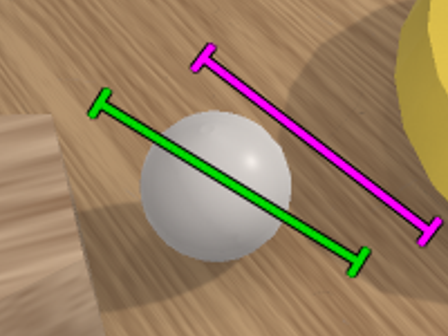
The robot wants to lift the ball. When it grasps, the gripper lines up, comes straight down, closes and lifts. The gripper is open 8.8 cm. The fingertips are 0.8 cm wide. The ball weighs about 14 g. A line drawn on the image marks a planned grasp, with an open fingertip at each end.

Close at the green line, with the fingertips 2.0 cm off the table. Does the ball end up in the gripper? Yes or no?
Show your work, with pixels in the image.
Open fingertips: (99, 103) and (358, 262)
Way in: clear.
The fingers overlap it by 1.5 cm from their tips.
Width at the pads: 3.4 cm
Once gripped, the pads press on it about 10° from head-on.
Weight: about 14 g
Center of mass: (216, 186), 0.1 cm horizontally from the middle of where it's gripped
The pads can hold that.
Answer: Yes
